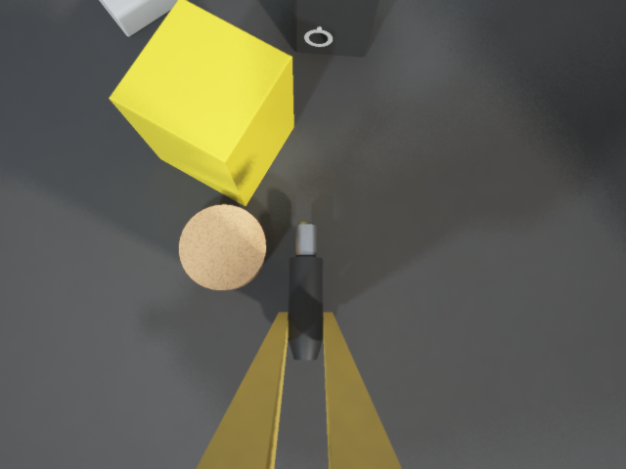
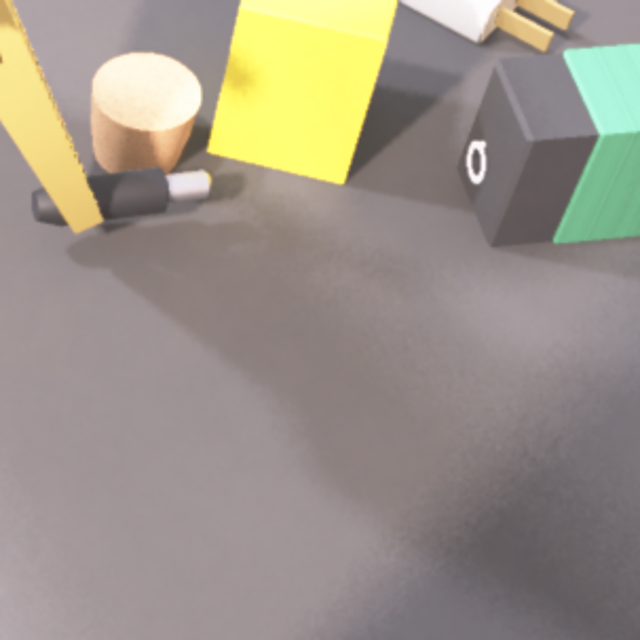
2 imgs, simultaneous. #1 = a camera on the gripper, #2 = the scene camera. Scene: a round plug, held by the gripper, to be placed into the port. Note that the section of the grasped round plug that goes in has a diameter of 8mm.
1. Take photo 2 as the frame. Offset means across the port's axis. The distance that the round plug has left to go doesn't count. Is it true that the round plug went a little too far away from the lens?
No
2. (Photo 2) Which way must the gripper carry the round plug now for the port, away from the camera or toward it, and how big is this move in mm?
Away from the camera, 1.1 mm.
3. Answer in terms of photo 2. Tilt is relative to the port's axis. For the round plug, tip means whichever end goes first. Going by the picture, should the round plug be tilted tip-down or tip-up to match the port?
tip-down
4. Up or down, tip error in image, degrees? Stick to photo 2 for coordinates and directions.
Up 2°
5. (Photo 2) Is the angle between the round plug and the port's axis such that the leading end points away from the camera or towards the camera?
away
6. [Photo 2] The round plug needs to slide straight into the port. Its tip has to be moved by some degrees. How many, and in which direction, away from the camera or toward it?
3 degrees, toward the camera.
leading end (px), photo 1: (305, 223)
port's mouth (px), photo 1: (318, 38)
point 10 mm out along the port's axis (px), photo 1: (317, 59)
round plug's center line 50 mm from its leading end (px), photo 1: (305, 356)
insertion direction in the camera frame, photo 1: [0.07, -0.98, 0.18]
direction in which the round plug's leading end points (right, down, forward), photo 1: [0.00, -0.98, 0.20]
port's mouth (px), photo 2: (476, 162)
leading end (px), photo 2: (208, 183)
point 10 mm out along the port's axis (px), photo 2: (443, 165)
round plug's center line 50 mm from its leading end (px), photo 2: (38, 206)
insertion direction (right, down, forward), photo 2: [0.99, -0.11, 0.09]
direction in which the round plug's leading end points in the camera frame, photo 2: [0.98, -0.15, 0.14]
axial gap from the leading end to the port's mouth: 80.1 mm
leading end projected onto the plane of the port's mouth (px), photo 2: (477, 159)
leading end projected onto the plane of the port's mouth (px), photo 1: (319, 36)
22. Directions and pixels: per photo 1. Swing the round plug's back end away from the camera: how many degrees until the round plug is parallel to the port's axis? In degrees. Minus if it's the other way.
1
